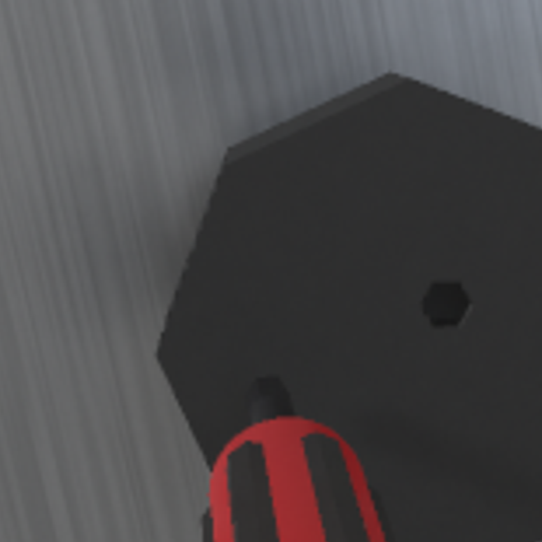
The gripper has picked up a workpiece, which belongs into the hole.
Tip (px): x=267, y=394
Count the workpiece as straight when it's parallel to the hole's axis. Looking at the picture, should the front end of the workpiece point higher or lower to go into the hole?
lower
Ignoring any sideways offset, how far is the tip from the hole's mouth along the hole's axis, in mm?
Can't tell exactly from nearly end-on: about 0 to 16 mm. A side view would settle it.
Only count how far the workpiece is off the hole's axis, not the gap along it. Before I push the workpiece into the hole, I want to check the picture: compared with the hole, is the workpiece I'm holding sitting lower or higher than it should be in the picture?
lower
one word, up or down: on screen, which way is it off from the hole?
down
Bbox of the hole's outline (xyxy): [423, 283, 469, 326]
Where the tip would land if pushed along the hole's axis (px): x=267, y=383
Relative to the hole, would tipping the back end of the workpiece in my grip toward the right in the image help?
No
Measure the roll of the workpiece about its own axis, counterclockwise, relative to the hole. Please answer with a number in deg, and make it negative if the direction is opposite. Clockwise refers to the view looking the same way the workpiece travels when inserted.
-2.1
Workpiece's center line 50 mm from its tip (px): x=294, y=529
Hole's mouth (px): x=446, y=305
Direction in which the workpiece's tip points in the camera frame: [-0.04, -0.33, 0.94]
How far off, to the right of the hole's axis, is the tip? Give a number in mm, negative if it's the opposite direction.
-21.9
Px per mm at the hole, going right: 8.2
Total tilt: 5.1°
